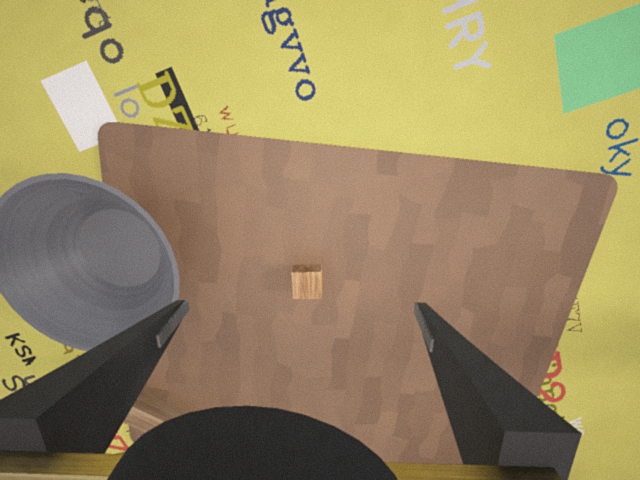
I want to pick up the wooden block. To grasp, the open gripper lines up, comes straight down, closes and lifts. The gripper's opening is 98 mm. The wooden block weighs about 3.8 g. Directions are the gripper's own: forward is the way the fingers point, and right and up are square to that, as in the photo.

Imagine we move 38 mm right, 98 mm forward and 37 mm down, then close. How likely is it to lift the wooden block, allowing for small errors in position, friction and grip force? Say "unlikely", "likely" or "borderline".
unlikely

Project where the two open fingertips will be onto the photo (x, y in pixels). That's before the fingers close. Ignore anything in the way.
[299, 282] and [433, 283]

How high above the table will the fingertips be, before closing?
8 mm

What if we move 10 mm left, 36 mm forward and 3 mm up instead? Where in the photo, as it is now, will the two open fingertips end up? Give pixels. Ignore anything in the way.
[196, 266] and [380, 267]

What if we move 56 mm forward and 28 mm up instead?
[221, 211] and [396, 211]
